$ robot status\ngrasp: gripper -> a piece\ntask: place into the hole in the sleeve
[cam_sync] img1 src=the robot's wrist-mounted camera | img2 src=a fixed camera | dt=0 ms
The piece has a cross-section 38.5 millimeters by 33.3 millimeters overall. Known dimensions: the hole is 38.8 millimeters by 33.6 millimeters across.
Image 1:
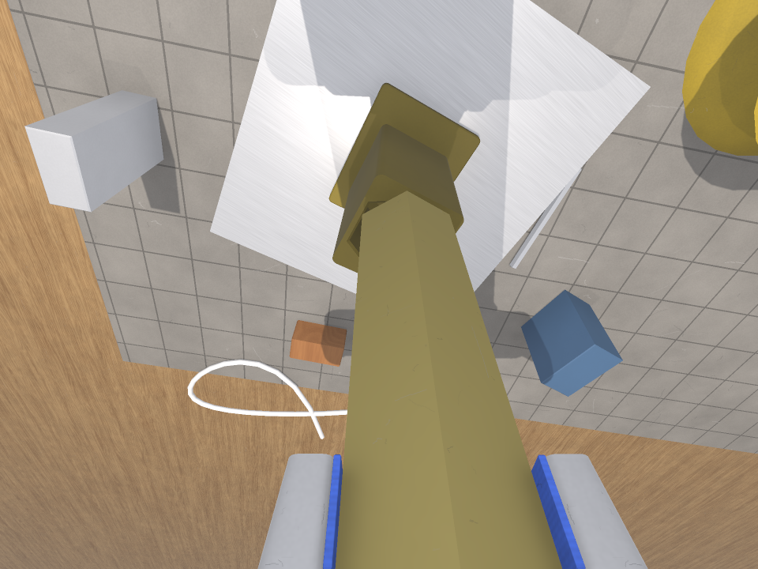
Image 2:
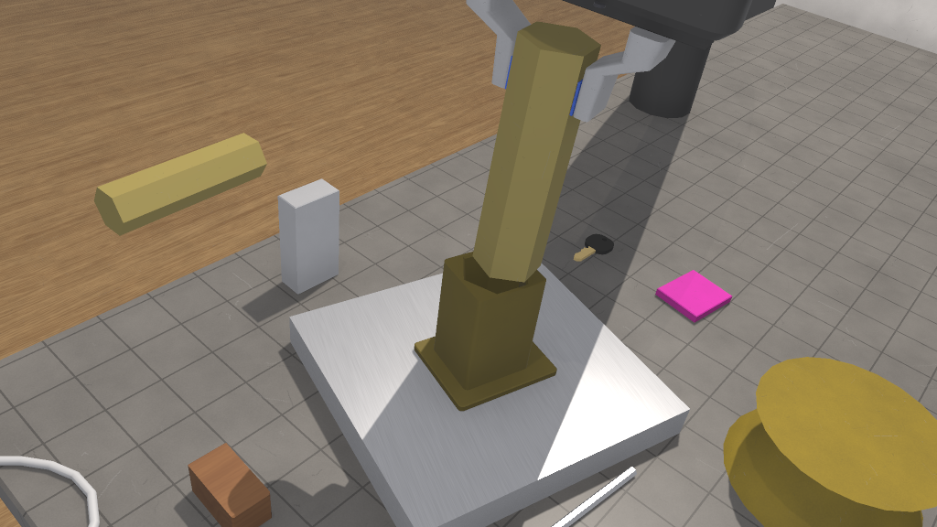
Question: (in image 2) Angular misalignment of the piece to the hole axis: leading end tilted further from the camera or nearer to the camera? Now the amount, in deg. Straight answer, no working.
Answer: 0°
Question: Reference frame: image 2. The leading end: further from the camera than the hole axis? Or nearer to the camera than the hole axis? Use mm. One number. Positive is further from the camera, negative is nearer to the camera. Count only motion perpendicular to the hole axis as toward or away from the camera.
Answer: 3
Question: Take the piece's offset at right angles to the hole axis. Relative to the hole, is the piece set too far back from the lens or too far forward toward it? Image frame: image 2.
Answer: Too far back from the lens, 3 mm.
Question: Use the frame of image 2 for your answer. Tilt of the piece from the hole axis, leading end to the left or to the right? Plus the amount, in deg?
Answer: 2° left
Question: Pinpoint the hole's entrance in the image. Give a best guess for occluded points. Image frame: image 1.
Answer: (395, 240)
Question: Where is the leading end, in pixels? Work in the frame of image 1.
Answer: (404, 236)
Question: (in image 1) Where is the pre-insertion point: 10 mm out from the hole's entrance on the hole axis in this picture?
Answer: (395, 253)
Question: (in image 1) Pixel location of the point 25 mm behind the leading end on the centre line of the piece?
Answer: (408, 272)
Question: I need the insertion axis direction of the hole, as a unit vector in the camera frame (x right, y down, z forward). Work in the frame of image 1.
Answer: [0.04, -0.60, 0.80]
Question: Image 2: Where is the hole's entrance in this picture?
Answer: (495, 270)
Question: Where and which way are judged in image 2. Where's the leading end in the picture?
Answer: (506, 260)
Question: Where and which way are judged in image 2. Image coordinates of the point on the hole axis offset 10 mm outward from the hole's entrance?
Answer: (497, 256)
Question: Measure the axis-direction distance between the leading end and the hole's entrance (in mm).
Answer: 5
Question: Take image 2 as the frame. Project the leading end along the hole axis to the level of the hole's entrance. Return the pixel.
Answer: (505, 268)
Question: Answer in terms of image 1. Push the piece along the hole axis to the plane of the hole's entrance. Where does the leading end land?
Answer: (404, 229)
